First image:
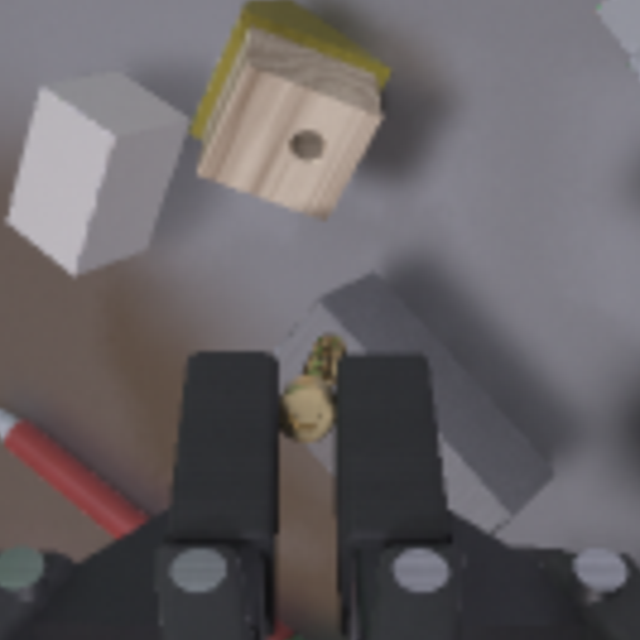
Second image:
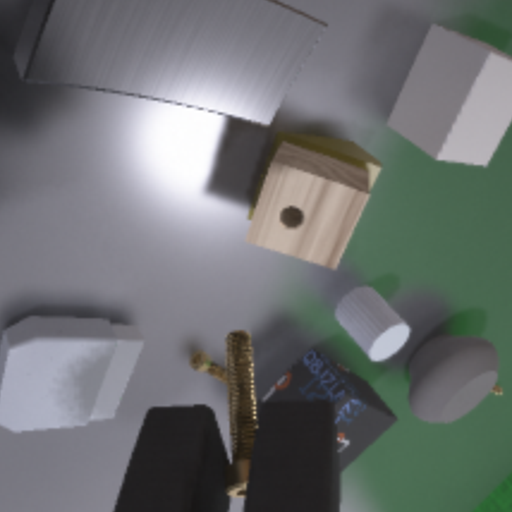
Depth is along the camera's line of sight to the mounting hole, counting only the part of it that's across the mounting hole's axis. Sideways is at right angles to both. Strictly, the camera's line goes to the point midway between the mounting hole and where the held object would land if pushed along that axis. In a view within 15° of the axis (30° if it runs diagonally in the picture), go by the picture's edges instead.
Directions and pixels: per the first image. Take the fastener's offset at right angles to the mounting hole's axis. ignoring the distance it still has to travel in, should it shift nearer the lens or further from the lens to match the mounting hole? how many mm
nearer the lens, 2 mm
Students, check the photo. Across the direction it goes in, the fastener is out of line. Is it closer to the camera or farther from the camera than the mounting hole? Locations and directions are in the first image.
Farther
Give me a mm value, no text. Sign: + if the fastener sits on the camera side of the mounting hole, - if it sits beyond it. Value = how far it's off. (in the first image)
-2
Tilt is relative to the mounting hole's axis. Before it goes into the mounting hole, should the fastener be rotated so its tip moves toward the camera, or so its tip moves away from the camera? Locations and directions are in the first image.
It should be rotated so its tip moves toward the camera.
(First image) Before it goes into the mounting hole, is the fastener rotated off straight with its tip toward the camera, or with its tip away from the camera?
It's rotated with its tip away from the camera.
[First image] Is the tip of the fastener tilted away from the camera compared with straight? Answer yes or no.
yes
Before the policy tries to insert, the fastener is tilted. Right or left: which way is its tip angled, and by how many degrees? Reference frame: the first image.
Right, 7.0 degrees
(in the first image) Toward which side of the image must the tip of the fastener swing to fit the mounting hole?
Left
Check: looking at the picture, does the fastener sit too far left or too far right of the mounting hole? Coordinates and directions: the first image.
Too far right
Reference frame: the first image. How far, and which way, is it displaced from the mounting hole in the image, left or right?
2 mm right
